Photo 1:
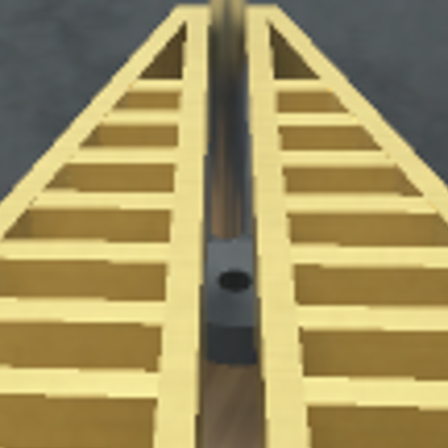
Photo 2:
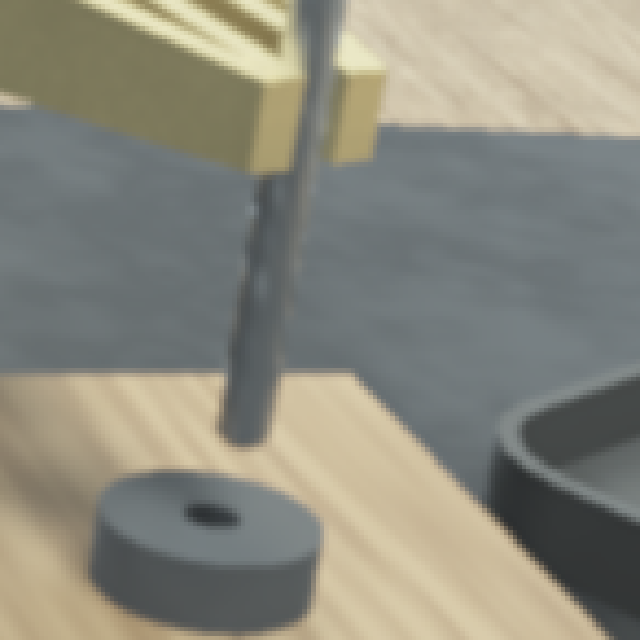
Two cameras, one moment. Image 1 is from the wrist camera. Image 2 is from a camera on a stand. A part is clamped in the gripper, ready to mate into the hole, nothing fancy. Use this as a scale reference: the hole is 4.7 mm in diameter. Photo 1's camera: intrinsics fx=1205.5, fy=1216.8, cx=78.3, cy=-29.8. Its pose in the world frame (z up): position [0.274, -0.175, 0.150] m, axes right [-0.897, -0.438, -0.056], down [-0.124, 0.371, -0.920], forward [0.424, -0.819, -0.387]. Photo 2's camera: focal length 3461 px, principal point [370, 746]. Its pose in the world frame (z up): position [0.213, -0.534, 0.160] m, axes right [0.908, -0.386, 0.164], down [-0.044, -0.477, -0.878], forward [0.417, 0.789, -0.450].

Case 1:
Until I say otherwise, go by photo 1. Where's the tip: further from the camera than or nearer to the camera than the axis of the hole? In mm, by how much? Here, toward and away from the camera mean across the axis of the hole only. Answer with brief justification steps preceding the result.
Photo 1: tip at [227, 233], hole at [235, 280]
Photo 2: tip at [241, 440], hole at [211, 516]
Let g be the gap along the axis, d the offset away from photo 1's camera, and s the offset to the right in photo 1
s ≈ -1.0 mm
In photo 1 it looks 6.0 mm out along the axis: 0.8 g + 0.6 d = 6.0
In photo 2 it looks 6.3 mm out along the axis: 0.92 g - 0.29 d - 0.28 s = 6.3
Solving: g = 6.8 mm, d = 0.9 mm
Answer: Further, 0.9 mm

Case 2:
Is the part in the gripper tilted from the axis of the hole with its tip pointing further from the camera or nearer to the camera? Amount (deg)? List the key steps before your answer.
If it were straight, the part would be seen about 55° from end-on
It's seen about 57° from end-on
Its back end leans 57 - 55 = 2° further from the camera, so its tip points nearer to the camera
Answer: Nearer, 2°
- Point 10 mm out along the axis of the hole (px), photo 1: [234, 217]
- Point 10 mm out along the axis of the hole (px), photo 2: [230, 401]
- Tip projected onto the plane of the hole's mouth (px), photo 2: [228, 518]
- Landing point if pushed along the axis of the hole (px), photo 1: [227, 276]
